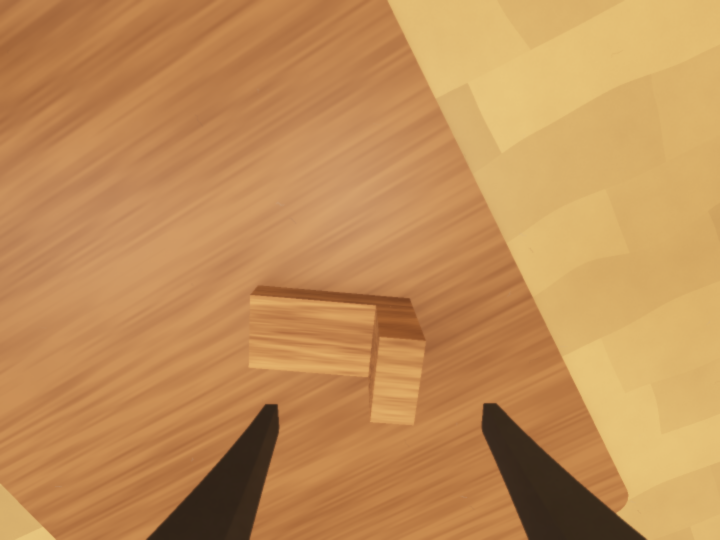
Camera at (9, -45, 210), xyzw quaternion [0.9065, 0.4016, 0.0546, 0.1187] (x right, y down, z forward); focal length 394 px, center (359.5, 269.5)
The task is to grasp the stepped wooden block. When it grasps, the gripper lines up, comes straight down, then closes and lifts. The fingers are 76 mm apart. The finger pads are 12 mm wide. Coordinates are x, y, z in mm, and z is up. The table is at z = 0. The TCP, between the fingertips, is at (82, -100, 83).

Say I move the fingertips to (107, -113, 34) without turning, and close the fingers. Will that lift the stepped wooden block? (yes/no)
yes

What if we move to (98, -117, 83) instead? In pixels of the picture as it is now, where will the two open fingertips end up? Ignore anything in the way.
(276, 466) and (472, 465)

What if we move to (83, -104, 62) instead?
(283, 391) and (461, 390)

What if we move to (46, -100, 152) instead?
(66, 519) and (474, 516)

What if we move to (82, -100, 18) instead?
(302, 341) and (445, 340)

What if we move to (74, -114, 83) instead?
(236, 424) and (438, 423)

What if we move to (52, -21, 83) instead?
(386, 212) and (620, 211)

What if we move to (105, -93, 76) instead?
(336, 431) and (527, 430)
